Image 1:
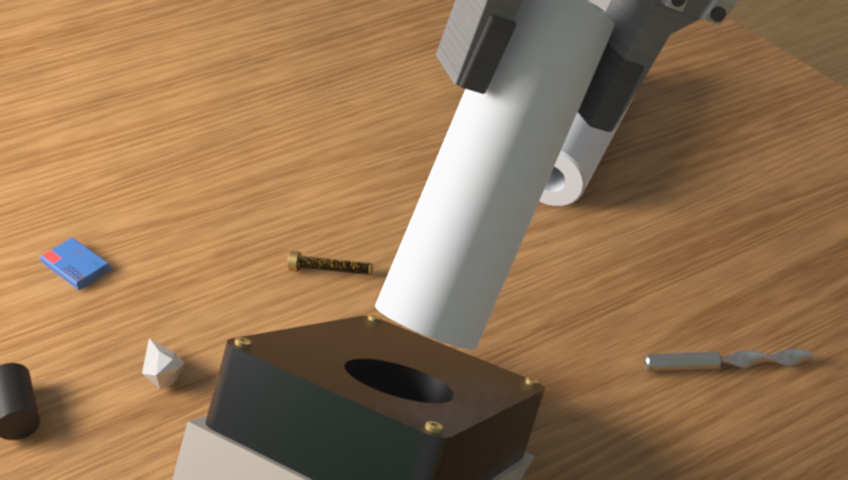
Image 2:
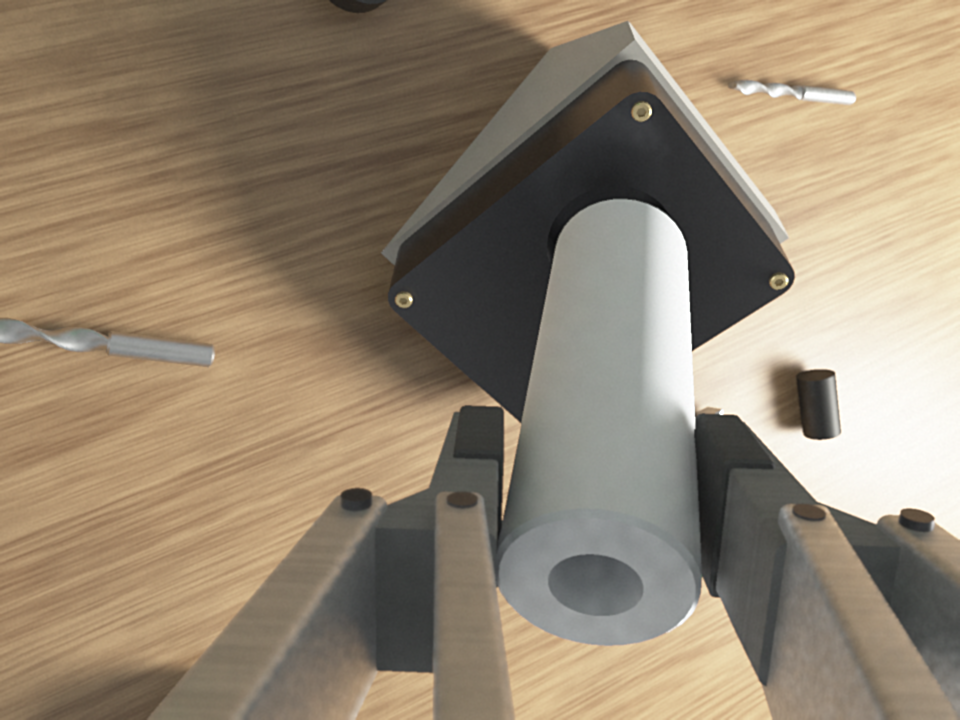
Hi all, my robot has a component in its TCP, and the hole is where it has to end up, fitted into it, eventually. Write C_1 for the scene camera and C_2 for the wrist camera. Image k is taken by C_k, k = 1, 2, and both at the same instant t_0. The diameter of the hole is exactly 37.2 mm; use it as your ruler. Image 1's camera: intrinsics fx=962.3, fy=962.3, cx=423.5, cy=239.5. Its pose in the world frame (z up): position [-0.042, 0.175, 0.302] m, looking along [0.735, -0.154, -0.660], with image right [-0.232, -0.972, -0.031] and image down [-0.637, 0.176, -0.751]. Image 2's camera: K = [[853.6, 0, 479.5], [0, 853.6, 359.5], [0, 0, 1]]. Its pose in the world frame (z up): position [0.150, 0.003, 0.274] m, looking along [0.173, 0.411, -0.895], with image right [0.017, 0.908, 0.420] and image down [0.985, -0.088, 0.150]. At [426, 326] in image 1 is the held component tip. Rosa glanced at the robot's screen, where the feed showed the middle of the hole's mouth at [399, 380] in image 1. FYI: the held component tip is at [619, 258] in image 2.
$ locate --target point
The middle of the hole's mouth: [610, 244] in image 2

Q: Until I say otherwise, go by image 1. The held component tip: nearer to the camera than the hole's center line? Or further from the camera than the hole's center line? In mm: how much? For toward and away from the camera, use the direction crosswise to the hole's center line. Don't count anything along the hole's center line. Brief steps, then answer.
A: Image 1: tip at [426, 326], hole at [399, 380]
Image 2: tip at [619, 258], hole at [610, 244]
Let g be the gap along the axis, d the offset away from image 1's camera, and s the offset to the right in image 1
s ≈ 3.3 mm
In image 1 it looks 18.4 mm out along the axis: 0.96 g + 0.28 d = 18.4
In image 2 it looks 1.7 mm across the axis (right is positive): -0.64 d - 0.77 s = 1.7
Solving: g = 21.1 mm, d = -6.6 mm
Final answer: 6.6 mm nearer
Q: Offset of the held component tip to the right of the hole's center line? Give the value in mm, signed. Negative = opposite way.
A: 3.3
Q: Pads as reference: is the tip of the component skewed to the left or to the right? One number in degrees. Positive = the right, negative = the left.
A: -8
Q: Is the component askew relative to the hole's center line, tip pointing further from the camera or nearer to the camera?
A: Nearer
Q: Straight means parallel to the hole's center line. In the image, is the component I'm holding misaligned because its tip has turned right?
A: No
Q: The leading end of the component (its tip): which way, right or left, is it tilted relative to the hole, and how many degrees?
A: Left, 6°
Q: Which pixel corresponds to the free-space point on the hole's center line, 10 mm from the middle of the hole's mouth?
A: [407, 351]
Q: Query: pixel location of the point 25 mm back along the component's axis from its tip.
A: [456, 253]
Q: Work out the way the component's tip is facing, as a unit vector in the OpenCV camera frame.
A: [-0.39, 0.92, 0.07]
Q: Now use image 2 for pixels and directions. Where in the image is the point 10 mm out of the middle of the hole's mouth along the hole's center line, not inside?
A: [613, 262]
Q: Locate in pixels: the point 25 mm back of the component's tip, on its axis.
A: [616, 309]
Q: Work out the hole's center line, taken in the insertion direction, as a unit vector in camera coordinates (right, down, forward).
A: [0.03, -0.59, 0.81]
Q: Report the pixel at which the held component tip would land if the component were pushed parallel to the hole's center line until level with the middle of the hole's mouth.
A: [612, 222]
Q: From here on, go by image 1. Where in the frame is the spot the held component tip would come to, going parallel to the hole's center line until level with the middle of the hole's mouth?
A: [407, 388]
